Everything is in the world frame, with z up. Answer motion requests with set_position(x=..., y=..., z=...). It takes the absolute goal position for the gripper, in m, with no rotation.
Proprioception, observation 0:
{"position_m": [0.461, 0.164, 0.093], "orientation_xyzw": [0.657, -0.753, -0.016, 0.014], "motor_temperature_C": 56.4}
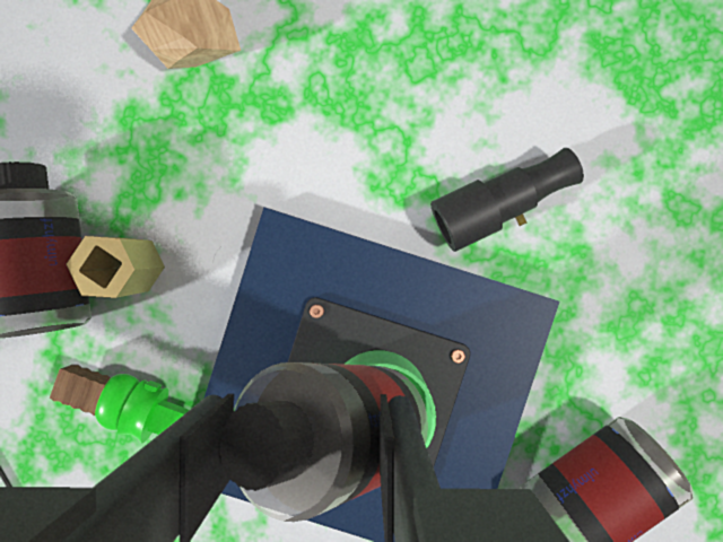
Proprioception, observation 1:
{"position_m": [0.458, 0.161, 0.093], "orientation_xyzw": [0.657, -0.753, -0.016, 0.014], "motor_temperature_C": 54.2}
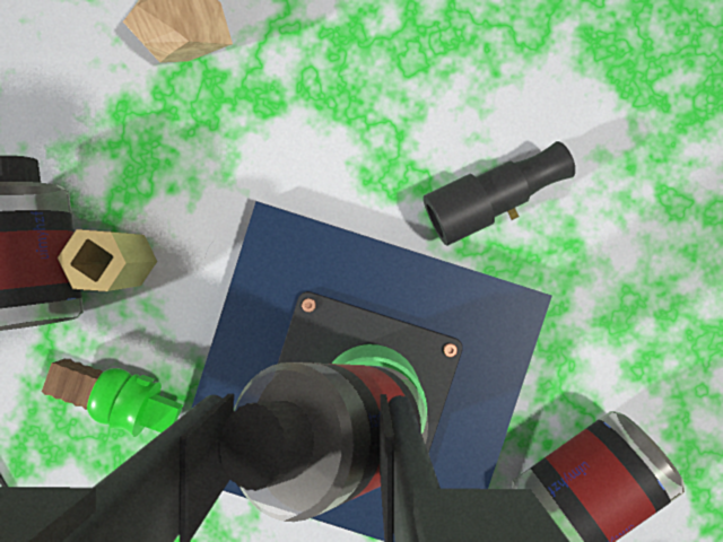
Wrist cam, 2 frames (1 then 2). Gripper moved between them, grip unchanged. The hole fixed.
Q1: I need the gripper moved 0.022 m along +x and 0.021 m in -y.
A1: set_position(x=0.480, y=0.140, z=0.093)
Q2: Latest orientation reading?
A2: [0.657, -0.753, -0.016, 0.014]
